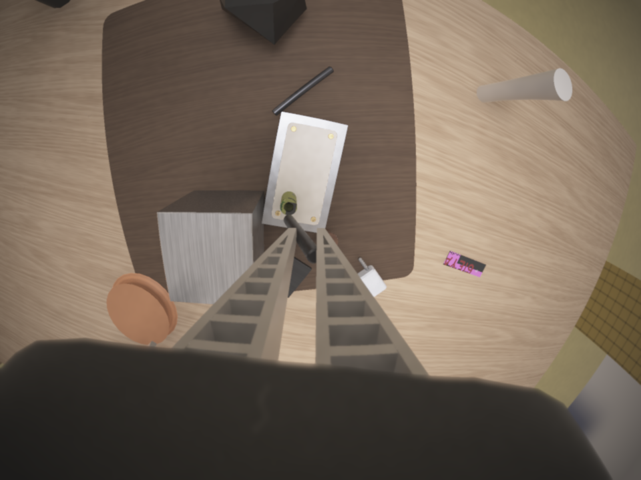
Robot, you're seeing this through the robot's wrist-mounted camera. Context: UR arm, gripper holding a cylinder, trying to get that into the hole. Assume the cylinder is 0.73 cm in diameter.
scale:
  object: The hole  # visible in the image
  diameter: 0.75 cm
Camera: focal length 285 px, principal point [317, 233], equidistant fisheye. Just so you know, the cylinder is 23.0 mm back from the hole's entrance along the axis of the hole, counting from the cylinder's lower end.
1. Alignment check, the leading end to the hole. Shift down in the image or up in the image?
Up
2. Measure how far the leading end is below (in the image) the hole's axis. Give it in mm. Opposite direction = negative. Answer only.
3.1
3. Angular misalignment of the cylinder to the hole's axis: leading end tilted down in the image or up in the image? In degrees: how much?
2 degrees down
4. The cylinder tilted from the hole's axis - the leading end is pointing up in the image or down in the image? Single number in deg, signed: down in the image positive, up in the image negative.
2
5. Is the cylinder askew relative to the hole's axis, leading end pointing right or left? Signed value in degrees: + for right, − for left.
-10
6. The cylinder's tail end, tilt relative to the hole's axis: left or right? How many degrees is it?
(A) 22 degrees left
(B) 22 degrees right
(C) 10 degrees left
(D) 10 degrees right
D
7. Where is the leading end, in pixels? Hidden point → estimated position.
[288, 219]
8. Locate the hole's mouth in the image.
[288, 207]
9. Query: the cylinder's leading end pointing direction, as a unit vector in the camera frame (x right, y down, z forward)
[-0.26, -0.28, 0.92]
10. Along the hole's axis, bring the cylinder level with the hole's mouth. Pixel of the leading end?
[288, 211]
